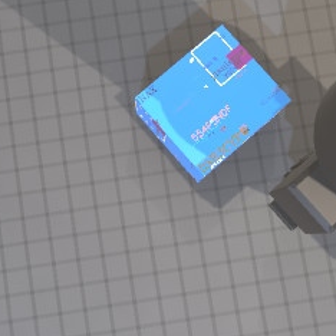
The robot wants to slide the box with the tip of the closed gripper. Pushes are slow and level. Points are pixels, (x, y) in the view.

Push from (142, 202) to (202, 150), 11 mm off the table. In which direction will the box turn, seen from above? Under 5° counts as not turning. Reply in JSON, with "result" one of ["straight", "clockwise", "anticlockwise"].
{"result": "anticlockwise"}
